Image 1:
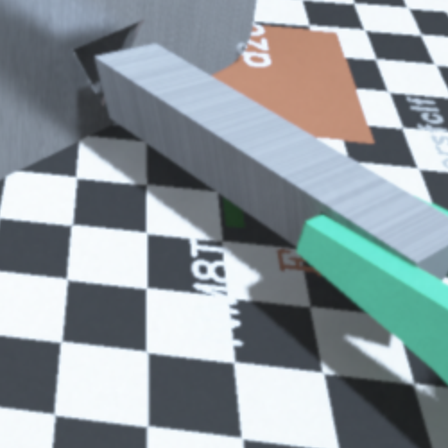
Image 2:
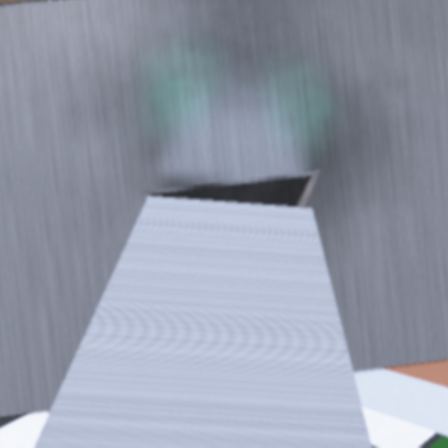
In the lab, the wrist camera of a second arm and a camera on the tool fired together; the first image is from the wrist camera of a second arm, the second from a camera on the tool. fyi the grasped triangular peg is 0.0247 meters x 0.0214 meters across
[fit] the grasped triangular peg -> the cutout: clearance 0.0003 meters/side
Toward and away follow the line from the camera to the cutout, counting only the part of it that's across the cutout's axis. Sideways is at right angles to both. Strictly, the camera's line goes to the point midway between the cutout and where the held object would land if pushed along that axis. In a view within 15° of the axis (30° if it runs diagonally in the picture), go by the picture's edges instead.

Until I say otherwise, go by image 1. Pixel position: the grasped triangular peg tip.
(120, 72)

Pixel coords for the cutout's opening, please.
(107, 59)

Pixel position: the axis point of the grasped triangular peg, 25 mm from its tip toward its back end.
(188, 115)

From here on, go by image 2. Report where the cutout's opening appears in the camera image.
(236, 232)

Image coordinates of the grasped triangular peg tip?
(226, 249)

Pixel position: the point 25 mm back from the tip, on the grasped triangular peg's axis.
(220, 313)

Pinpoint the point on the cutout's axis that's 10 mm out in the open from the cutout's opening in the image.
(235, 252)

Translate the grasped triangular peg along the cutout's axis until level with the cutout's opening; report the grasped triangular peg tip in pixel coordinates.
(227, 235)

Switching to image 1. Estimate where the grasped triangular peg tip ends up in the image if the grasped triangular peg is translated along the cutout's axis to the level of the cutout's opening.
(103, 61)

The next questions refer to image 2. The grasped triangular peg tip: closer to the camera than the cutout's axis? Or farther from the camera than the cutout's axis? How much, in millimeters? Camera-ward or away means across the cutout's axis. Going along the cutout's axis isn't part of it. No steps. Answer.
1 mm farther

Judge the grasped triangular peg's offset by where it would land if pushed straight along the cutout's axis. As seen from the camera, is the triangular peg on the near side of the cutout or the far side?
far

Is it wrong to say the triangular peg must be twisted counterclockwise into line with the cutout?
No

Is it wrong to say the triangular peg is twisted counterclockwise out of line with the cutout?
Yes

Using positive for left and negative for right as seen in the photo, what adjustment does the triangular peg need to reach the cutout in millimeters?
-1 mm
